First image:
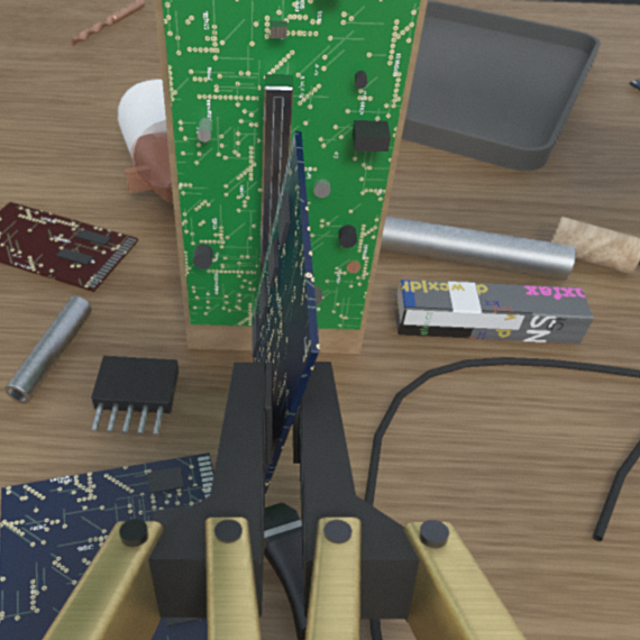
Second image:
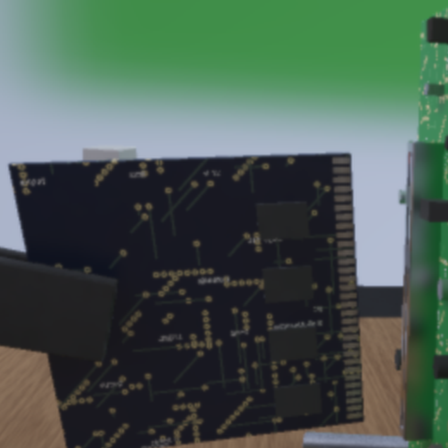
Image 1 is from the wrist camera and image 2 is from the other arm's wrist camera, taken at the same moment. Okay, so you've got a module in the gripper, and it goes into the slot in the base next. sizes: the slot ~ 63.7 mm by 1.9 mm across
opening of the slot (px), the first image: (274, 210)
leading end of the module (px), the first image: (273, 235)
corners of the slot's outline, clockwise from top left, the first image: (274, 101), (282, 101), (274, 295), (267, 295)
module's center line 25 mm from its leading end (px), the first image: (276, 304)
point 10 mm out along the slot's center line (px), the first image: (273, 232)
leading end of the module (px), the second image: (357, 295)
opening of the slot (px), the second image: (405, 295)
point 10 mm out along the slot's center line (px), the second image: (361, 294)
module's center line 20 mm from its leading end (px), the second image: (266, 302)
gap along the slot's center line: 11 mm
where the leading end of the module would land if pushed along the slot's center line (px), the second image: (405, 295)
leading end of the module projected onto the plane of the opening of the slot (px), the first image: (274, 211)
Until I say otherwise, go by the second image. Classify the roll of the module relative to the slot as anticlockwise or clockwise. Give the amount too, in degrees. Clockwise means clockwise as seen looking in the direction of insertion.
clockwise, 8°
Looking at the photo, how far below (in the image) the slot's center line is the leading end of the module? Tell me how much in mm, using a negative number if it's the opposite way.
0
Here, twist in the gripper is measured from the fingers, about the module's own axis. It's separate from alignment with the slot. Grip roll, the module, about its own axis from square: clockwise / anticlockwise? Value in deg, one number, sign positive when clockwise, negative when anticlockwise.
11
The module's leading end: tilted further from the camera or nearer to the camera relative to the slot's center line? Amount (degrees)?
further, 2°
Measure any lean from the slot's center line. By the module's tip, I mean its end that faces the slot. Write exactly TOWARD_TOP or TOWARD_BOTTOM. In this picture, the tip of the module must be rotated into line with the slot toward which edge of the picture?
TOWARD_BOTTOM
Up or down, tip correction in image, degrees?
Down 5°
